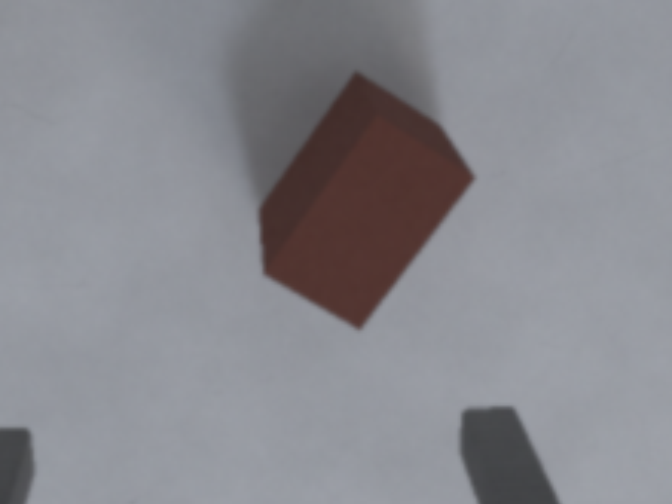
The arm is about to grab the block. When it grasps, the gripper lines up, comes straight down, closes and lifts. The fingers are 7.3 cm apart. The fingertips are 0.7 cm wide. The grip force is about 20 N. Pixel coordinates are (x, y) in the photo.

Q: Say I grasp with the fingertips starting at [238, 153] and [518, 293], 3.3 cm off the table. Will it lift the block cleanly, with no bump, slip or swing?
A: Yes.
